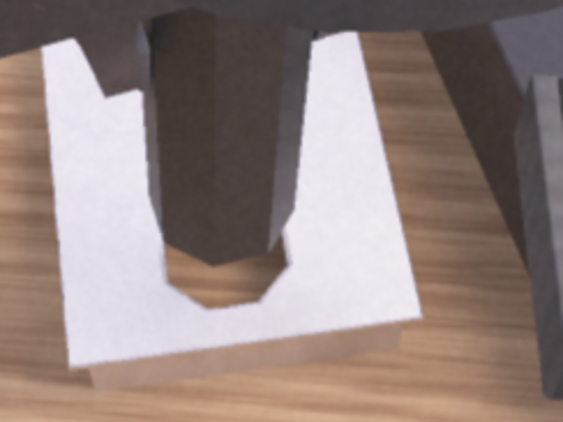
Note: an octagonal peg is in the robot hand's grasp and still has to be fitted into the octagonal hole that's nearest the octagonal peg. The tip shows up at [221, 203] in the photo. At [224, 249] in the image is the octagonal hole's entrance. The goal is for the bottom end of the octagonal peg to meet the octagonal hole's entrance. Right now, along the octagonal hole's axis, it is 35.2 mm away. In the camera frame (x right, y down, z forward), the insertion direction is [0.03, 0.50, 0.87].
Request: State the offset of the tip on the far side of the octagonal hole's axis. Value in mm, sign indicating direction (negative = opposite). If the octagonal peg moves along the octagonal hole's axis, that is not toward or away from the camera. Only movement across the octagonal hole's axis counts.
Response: -9

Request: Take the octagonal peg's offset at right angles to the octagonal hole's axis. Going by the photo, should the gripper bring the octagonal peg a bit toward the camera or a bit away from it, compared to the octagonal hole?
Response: A bit away from the camera, 9 mm.
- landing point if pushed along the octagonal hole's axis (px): [228, 285]
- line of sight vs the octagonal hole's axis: 28°
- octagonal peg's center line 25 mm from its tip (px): [222, 128]
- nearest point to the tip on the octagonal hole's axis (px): [216, 164]

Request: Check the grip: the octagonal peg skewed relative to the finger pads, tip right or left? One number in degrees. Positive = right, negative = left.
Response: -5

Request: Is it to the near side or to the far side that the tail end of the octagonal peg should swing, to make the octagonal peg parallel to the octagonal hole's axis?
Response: near side
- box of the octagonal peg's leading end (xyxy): [150, 144, 292, 265]

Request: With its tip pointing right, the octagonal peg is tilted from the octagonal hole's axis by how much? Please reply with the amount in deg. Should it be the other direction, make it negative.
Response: -3
